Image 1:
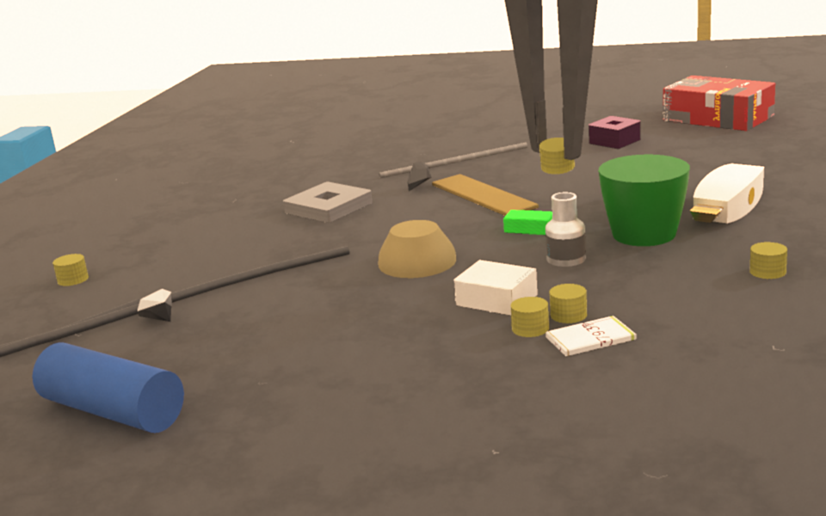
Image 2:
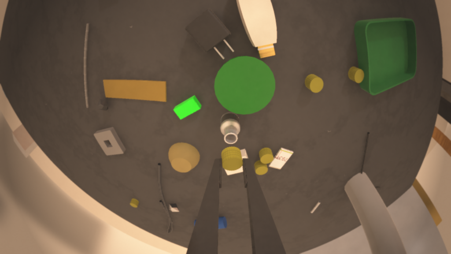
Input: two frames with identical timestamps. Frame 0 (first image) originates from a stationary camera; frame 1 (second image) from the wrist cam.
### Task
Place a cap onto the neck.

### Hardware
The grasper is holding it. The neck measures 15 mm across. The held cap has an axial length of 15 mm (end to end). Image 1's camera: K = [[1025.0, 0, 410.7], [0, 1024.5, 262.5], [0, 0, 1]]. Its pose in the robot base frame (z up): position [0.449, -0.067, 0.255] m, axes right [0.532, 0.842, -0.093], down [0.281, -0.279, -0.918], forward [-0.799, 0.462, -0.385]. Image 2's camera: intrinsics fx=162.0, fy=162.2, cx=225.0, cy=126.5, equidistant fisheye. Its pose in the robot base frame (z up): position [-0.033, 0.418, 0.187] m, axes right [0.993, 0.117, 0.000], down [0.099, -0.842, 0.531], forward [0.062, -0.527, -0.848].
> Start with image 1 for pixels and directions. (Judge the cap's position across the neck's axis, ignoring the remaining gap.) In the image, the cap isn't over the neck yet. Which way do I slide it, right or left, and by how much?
Right, 2.9 mm
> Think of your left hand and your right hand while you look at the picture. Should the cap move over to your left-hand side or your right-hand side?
It should move over to the right-hand side.
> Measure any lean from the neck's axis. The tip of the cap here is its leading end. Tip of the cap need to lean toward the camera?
Yes
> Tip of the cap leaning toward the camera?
No
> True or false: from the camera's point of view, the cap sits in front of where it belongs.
True
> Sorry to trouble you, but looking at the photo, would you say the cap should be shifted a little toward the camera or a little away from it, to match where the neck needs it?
away
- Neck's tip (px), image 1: (563, 196)
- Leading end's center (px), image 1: (557, 166)
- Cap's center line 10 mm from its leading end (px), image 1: (556, 151)
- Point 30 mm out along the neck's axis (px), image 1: (562, 149)
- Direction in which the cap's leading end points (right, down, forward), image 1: [0.14, 0.85, 0.51]
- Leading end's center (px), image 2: (231, 153)
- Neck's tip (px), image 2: (230, 138)
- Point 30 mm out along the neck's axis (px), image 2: (231, 157)
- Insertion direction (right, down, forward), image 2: [0.00, -0.53, 0.85]
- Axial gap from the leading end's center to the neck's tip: 2.00 cm
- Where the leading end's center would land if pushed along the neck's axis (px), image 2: (230, 141)
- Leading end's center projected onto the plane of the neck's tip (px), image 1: (559, 197)
